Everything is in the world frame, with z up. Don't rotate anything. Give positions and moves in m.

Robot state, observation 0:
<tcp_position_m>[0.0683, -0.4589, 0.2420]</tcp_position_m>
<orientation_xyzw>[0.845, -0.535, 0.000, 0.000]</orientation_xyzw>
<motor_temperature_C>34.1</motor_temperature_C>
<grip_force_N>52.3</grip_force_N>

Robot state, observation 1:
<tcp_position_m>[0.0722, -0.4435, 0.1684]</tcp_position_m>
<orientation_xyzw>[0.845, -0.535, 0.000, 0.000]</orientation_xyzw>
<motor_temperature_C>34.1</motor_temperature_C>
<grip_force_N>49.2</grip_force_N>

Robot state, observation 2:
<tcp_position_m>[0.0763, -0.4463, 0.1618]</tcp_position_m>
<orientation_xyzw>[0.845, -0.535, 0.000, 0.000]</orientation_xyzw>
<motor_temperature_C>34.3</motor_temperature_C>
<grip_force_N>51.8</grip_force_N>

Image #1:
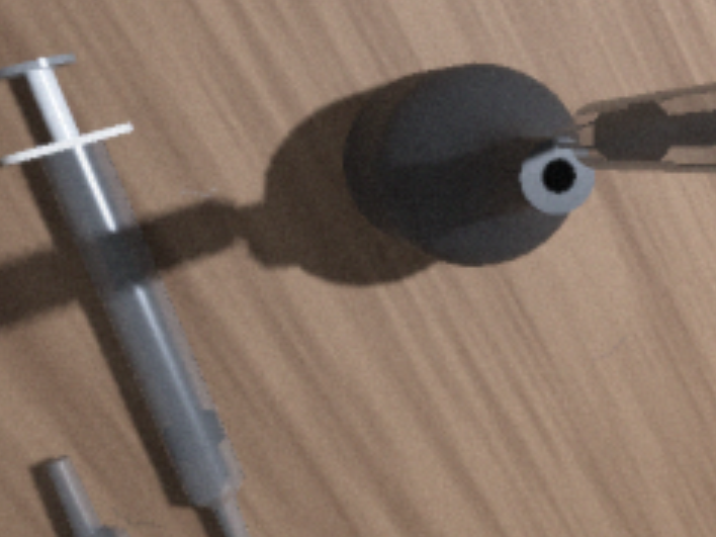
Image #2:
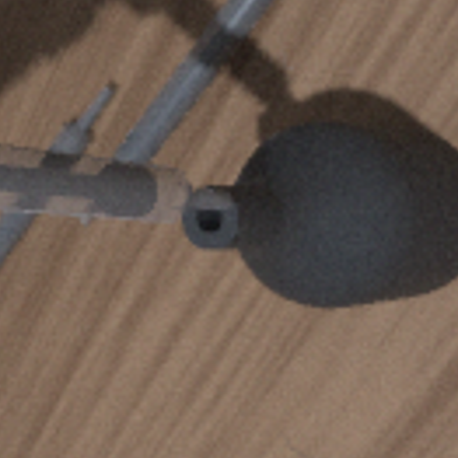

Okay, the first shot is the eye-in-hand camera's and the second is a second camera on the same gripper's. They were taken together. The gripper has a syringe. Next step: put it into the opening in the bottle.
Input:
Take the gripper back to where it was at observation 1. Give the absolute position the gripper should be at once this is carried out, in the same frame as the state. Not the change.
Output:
[0.0722, -0.4435, 0.1684]
